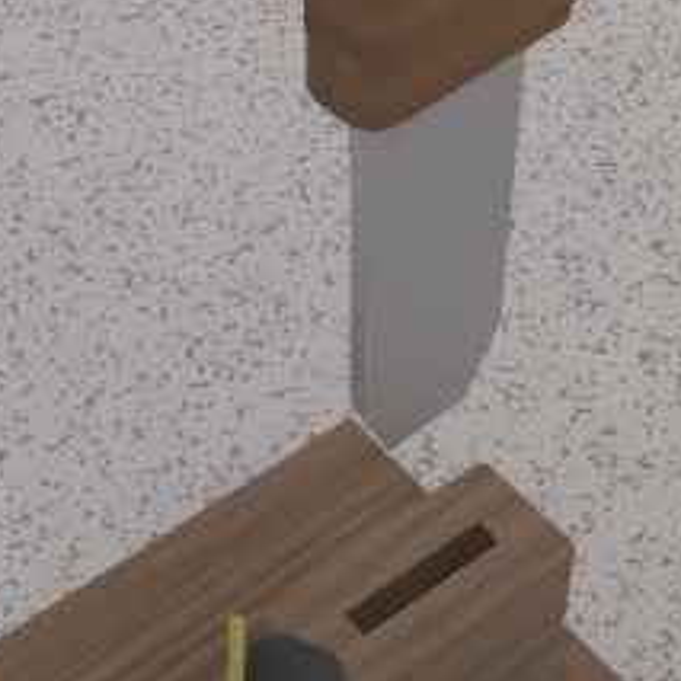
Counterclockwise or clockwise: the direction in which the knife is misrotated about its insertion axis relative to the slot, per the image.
counterclockwise
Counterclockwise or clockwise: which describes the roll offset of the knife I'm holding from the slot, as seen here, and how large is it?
Counterclockwise, 2°.
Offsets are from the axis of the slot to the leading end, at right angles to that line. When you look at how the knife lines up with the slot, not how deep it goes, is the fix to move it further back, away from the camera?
No
